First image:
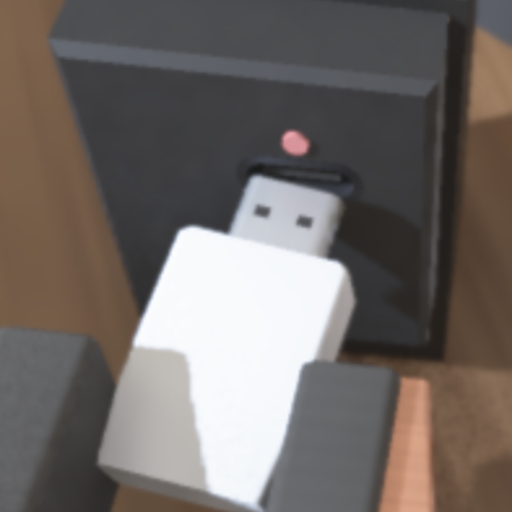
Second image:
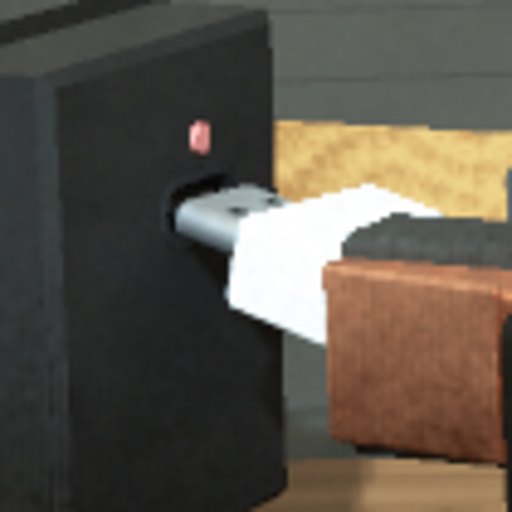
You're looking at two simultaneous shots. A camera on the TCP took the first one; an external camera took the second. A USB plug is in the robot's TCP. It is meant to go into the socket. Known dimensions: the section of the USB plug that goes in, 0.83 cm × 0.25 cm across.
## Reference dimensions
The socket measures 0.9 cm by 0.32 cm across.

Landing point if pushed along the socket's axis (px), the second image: (200, 207)
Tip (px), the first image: (298, 191)
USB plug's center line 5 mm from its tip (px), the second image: (272, 233)

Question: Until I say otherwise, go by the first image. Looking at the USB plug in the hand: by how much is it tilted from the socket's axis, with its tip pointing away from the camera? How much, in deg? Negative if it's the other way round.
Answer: -15.3

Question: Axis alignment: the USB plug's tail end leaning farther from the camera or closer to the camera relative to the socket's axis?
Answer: Farther
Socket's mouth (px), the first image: (299, 180)
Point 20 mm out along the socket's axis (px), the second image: (475, 223)
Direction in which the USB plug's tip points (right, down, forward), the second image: [-0.82, -0.33, 0.47]
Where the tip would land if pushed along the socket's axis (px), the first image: (300, 183)

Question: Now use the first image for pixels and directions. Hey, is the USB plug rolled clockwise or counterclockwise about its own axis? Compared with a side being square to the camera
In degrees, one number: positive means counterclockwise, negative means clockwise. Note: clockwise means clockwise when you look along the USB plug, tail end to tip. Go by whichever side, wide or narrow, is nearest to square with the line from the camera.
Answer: 18.2

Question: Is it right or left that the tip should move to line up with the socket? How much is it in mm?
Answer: 0 mm
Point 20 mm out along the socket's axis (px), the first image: (255, 372)

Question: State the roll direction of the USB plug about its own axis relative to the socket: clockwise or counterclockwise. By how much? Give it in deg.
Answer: Counterclockwise, 0.8°
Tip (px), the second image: (213, 208)

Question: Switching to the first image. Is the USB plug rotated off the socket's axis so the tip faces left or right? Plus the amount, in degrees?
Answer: Right, 6.6°
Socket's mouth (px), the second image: (200, 203)
